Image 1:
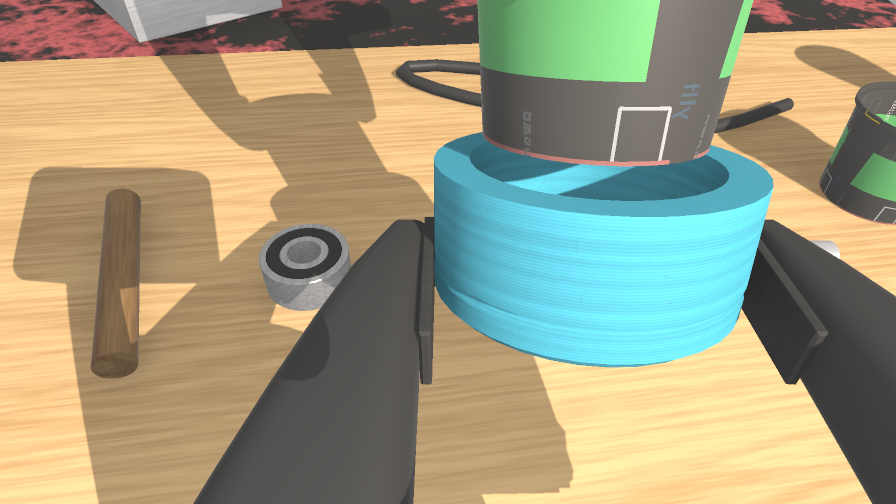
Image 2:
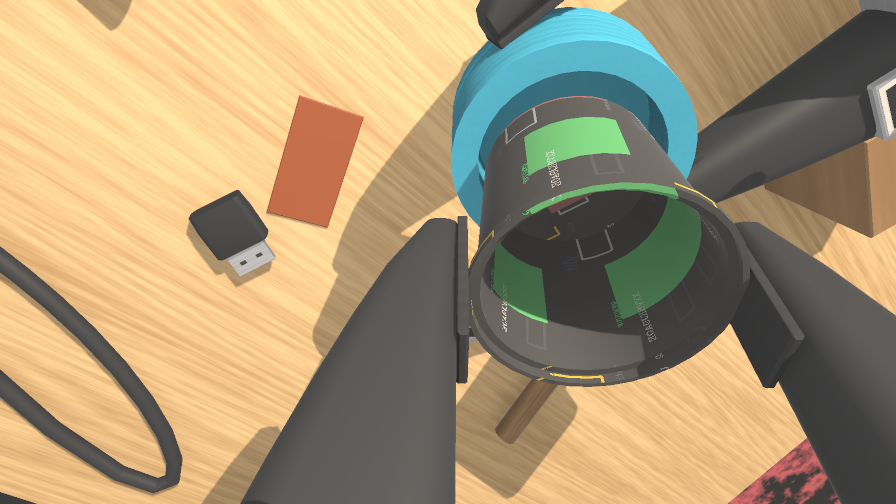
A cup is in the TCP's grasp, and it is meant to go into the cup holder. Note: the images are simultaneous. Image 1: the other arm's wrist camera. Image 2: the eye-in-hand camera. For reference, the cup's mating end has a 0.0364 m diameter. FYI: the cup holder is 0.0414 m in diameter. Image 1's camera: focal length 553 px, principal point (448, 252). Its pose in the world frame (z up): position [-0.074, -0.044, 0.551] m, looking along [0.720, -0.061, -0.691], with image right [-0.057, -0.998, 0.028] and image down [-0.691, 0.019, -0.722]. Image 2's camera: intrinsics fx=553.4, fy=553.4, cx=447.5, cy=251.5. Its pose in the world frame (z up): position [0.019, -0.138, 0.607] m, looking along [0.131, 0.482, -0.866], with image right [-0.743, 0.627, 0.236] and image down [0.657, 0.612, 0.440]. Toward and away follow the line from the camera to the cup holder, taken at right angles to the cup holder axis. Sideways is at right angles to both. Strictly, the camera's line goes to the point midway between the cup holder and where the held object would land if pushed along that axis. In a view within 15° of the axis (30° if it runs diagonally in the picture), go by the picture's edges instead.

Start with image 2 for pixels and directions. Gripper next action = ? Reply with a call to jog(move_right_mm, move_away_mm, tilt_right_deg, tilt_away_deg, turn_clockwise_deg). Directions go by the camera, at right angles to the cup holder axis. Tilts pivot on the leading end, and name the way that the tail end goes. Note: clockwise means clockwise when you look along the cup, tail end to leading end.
jog(1.4, -0.7, 0, 0, 0)
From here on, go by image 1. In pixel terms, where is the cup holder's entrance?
(593, 159)
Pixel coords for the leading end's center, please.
(591, 136)
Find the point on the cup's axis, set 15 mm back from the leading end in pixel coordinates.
(603, 40)
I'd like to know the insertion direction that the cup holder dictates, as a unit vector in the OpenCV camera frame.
[-0.01, 0.91, 0.42]
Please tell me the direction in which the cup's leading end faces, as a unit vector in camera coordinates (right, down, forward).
[-0.01, 0.91, 0.41]
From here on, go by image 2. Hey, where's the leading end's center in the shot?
(568, 175)
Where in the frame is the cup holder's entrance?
(571, 162)
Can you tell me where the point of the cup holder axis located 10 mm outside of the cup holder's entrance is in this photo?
(579, 187)
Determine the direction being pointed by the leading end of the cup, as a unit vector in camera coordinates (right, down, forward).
[0.02, -0.63, 0.78]
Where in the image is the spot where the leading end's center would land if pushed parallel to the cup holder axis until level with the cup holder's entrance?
(565, 167)
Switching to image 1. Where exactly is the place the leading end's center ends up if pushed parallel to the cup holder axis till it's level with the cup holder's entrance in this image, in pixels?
(589, 157)
